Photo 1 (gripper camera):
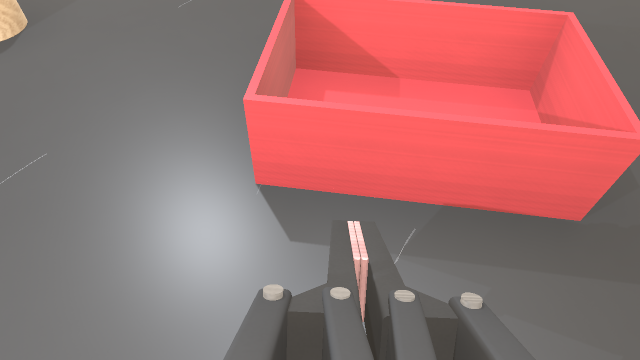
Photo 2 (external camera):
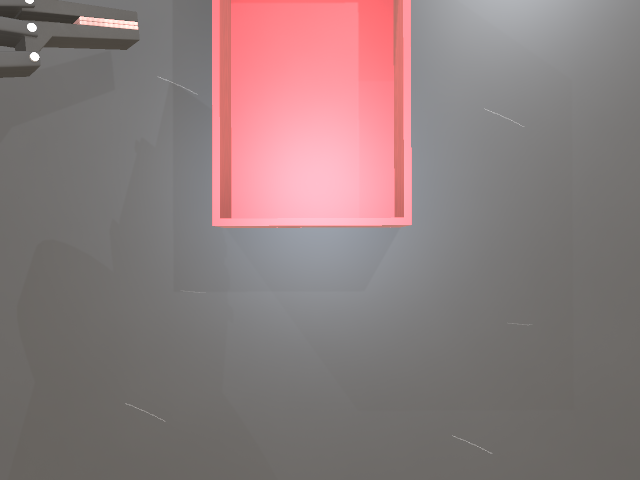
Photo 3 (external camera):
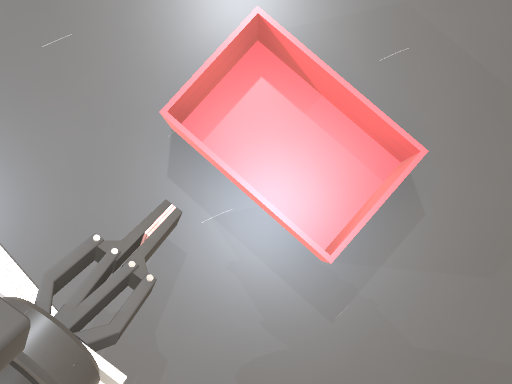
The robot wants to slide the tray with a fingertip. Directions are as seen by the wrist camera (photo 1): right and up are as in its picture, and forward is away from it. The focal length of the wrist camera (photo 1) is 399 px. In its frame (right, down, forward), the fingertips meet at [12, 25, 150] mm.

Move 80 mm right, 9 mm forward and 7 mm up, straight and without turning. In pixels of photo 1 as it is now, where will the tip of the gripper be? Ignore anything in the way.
[550, 225]

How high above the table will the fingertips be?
29 mm

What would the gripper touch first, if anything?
Nothing

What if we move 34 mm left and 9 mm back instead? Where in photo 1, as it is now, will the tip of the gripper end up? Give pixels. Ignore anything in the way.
[257, 251]

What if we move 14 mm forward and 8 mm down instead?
[349, 260]
